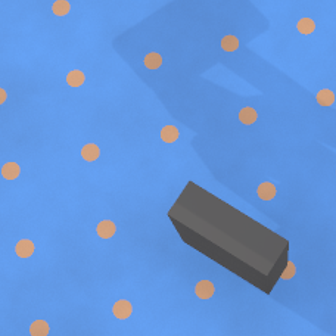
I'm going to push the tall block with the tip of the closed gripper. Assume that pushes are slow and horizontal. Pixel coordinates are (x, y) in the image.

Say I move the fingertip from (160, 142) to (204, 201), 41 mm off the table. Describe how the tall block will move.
It slides along with almost no turn.
